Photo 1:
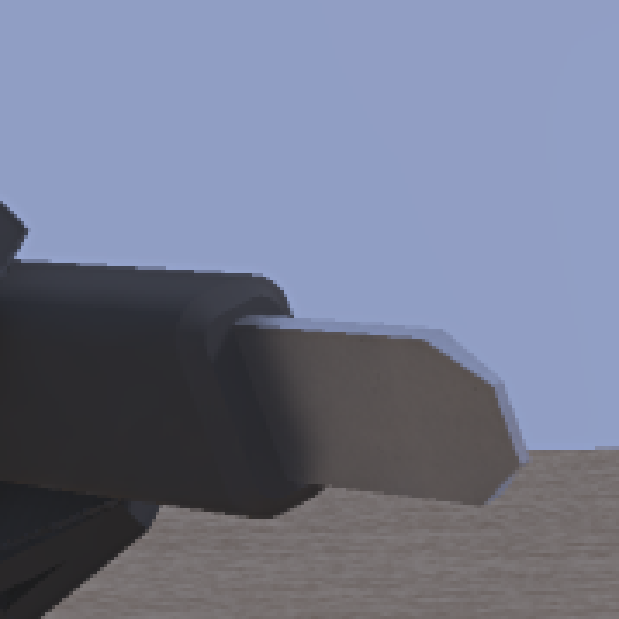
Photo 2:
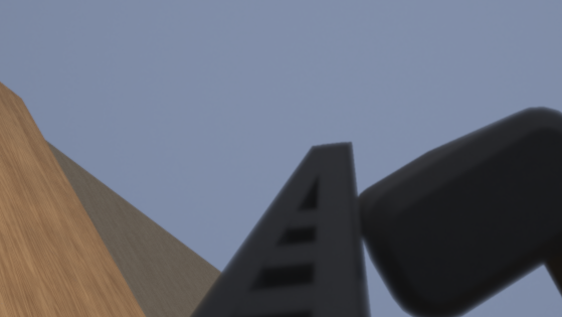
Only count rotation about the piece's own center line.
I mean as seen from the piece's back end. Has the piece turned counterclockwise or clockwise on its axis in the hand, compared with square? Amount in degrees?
24 deg counterclockwise

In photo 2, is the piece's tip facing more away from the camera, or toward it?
away

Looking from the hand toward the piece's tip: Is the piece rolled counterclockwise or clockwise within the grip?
counterclockwise

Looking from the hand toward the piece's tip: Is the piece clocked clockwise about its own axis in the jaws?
no

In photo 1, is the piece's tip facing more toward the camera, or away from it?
toward
